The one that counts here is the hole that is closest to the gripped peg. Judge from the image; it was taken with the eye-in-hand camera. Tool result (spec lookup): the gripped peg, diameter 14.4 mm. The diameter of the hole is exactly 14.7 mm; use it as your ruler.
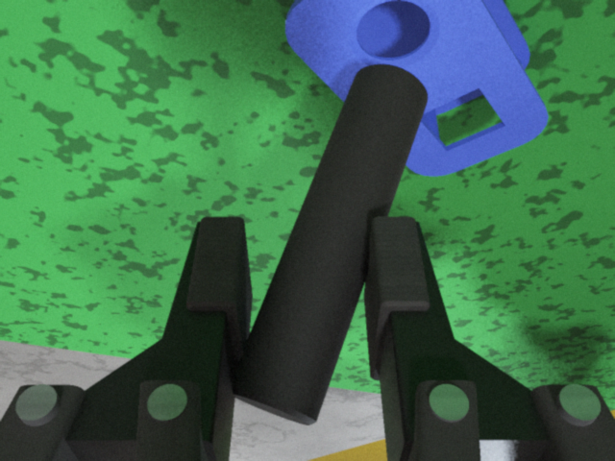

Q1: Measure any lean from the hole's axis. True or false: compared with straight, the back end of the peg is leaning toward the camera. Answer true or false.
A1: false

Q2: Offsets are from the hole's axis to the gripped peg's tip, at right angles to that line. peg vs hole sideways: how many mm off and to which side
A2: 1.5 mm, left

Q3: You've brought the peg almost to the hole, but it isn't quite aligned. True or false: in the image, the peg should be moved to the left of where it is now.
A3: False

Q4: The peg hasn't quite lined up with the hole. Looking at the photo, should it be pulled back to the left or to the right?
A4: It should be pulled back to the right.

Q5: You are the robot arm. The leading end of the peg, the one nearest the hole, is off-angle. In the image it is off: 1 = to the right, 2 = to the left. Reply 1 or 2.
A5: 1

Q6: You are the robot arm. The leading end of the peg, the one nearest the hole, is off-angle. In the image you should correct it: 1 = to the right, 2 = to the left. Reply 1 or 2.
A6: 2

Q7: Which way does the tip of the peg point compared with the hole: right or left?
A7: Right
